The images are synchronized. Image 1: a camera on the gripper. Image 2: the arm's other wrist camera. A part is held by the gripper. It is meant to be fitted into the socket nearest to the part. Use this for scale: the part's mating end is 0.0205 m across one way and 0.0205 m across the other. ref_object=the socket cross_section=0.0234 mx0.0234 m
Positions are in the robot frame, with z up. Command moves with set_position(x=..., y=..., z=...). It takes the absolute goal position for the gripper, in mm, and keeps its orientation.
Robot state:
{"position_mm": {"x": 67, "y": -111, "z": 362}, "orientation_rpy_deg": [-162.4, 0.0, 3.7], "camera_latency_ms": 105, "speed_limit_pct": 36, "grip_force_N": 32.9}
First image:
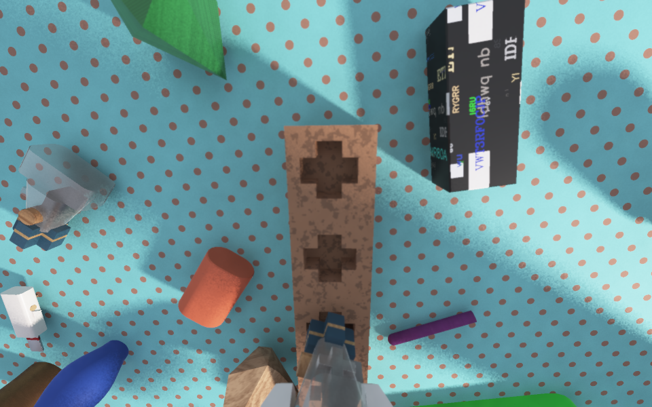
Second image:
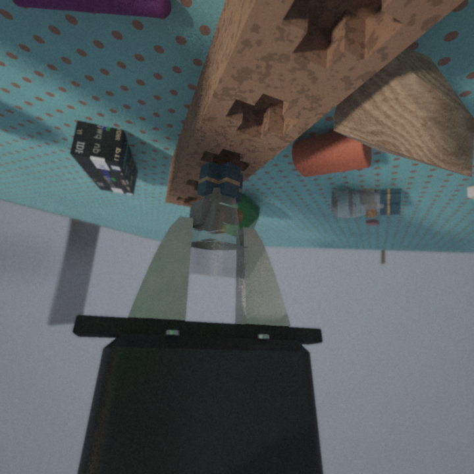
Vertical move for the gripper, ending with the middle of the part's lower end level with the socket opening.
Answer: set_position(x=67, y=-111, z=359)
